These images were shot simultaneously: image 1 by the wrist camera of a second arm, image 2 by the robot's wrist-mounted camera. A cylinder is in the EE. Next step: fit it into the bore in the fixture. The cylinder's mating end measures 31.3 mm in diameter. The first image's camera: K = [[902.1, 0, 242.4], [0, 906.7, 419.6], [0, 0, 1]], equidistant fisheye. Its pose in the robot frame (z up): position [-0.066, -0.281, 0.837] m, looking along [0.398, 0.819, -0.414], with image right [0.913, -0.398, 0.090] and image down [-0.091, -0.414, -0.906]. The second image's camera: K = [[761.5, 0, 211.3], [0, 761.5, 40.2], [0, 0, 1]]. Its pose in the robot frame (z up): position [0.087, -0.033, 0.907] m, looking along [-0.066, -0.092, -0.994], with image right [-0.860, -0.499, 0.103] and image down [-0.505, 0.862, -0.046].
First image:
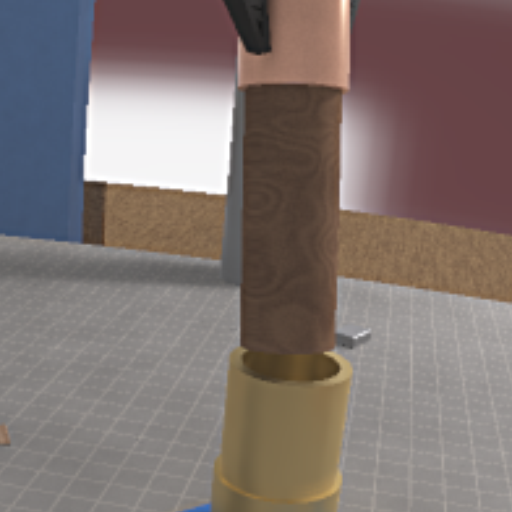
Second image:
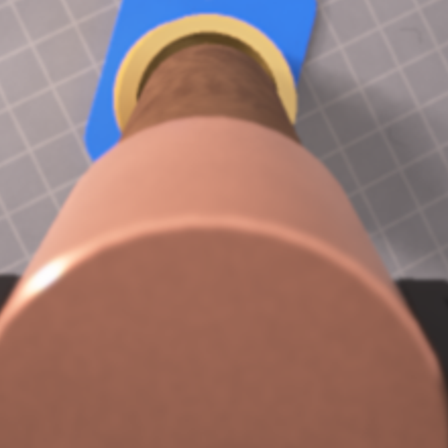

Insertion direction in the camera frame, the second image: [-0.10, 0.05, 0.99]
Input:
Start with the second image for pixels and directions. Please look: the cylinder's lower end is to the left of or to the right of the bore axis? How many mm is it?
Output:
Left, 0.1 mm
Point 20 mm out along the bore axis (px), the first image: (297, 304)
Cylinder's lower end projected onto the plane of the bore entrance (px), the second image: (207, 112)
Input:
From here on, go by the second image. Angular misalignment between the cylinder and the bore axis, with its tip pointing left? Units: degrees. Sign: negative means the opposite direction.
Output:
-6
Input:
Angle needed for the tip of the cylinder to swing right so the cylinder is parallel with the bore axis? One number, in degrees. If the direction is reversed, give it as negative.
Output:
-6
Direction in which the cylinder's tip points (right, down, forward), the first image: [-0.02, 0.97, 0.25]
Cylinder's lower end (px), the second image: (210, 113)
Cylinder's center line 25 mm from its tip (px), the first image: (289, 269)
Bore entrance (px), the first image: (291, 362)
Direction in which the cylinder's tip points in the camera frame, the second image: [0.00, -0.12, 0.99]
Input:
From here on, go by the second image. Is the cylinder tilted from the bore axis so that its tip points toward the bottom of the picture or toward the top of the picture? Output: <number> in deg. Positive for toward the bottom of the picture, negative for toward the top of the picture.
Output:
-9
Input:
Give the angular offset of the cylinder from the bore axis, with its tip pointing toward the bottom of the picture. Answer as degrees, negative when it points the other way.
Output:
-9
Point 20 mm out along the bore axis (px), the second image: (218, 106)
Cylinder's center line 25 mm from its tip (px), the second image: (209, 142)
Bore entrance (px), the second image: (208, 103)
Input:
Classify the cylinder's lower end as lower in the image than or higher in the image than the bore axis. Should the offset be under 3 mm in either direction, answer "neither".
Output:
neither
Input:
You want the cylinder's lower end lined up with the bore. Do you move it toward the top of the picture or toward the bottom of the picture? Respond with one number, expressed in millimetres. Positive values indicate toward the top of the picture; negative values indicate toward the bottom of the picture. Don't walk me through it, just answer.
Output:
+2.2
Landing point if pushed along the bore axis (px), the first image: (285, 360)
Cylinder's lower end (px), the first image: (287, 345)
